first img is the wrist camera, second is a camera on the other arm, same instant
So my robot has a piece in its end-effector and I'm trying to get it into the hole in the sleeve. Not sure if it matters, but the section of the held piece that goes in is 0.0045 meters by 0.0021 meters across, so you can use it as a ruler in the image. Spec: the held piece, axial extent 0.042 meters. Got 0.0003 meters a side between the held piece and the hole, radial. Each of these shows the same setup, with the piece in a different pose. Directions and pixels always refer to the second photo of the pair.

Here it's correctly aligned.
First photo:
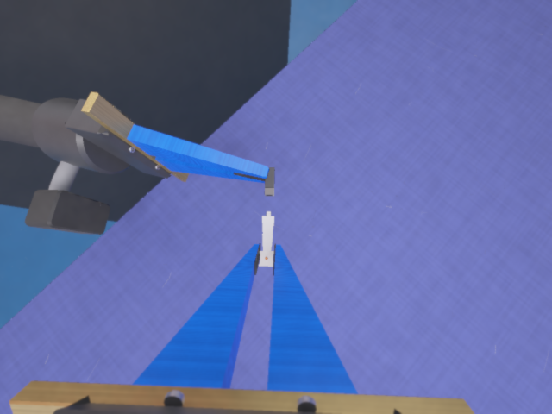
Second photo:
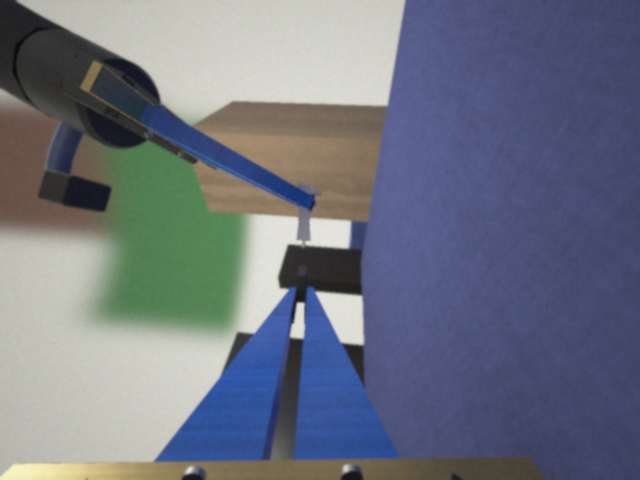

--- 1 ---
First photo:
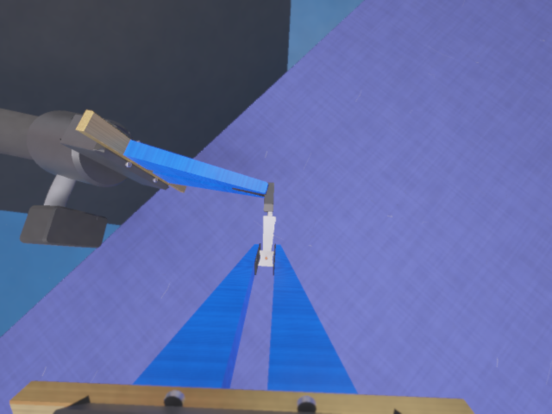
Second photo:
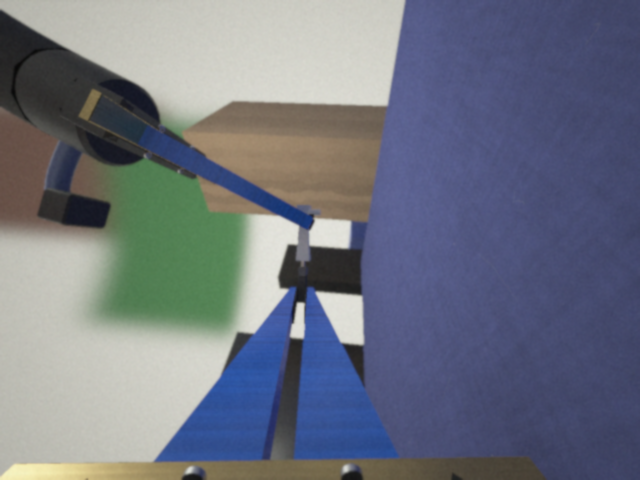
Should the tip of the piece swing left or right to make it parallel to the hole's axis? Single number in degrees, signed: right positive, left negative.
-1
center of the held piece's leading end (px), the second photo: [303, 266]

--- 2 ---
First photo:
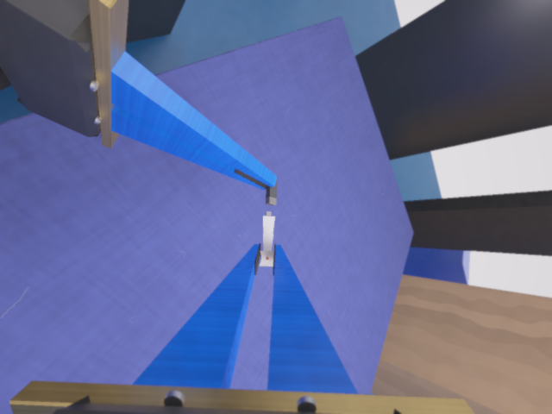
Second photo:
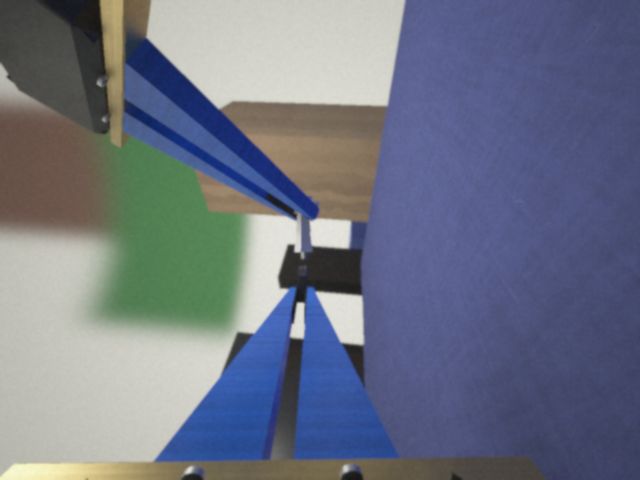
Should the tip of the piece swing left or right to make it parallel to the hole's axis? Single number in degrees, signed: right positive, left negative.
-2
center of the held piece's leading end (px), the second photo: [303, 258]
